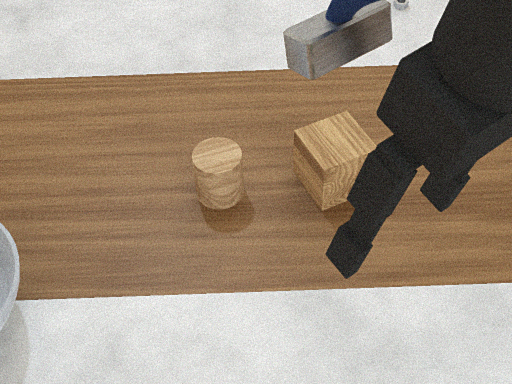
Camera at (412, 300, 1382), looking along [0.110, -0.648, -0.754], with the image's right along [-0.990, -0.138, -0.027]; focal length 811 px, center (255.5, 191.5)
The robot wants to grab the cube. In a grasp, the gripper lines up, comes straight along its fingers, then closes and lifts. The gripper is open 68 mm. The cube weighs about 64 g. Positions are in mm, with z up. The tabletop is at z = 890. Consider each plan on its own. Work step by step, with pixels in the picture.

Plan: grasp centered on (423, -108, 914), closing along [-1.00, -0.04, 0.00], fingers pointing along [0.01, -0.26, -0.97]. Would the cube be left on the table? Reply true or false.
Open fingertips: (287, 190) and (376, 195)
Their height above the table: 24 mm
Way in: clear.
The fingers overlap it by 22 mm from their tips.
They meet a corner or a slope.
That's too steep for friction to hold.
Answer: true

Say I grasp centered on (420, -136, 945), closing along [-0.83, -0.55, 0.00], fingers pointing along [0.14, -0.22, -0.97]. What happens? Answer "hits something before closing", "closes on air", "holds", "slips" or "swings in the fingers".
Open fingertips: (300, 153) and (379, 124)
Their height above the table: 55 mm
Way in: clear.
Between the pads: nothing. They close 5 mm short of it.
Answer: closes on air
